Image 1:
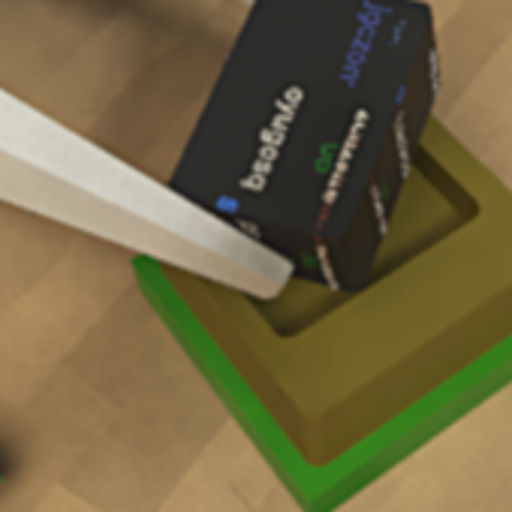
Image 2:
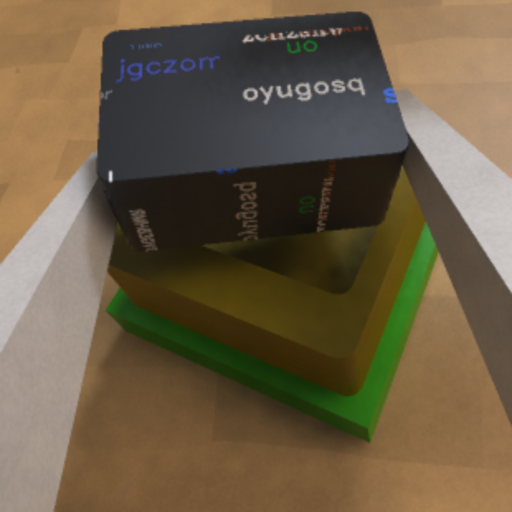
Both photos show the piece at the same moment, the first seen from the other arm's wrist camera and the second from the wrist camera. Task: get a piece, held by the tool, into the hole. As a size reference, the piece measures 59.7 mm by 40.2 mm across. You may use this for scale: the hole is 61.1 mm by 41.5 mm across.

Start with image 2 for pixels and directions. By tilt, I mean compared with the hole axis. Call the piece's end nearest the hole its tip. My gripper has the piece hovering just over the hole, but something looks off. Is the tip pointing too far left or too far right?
Too far left.
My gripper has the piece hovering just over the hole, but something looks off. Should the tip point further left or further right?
Further right.
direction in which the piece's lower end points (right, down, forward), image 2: [-0.01, 0.56, 0.83]
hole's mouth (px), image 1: (337, 217)
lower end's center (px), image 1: (323, 161)
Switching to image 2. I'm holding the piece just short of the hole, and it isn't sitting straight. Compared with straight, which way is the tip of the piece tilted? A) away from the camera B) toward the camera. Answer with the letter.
A
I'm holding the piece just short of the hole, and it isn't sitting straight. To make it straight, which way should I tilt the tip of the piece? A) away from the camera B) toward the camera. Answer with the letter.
B
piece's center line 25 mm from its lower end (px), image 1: (306, 104)
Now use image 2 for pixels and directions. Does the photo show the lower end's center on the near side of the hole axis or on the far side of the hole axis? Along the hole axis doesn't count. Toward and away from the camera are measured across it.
near side
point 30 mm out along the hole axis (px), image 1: (333, 142)
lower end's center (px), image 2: (250, 166)
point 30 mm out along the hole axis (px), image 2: (249, 123)
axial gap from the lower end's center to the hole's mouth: 18.6 mm
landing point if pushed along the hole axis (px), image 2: (264, 207)
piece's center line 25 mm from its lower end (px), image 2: (247, 99)
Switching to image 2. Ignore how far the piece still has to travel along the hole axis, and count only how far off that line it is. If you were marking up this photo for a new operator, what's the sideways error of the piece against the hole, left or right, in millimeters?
Left, 2.8 mm
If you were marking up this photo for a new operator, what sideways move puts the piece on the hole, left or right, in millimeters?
Right, 2.8 mm
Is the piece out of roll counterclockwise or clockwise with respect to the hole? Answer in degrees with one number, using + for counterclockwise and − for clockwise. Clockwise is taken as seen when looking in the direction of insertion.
33
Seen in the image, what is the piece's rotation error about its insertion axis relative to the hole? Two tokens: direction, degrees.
anticlockwise 33
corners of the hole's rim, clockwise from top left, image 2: (212, 114), (403, 166), (346, 299), (140, 223)
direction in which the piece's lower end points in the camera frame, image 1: [0.14, 0.46, 0.88]
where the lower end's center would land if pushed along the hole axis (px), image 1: (326, 206)
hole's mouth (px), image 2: (271, 194)
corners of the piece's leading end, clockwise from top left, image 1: (291, 41), (444, 76), (361, 296), (197, 249)
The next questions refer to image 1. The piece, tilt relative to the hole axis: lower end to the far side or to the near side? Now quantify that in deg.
far side, 7°
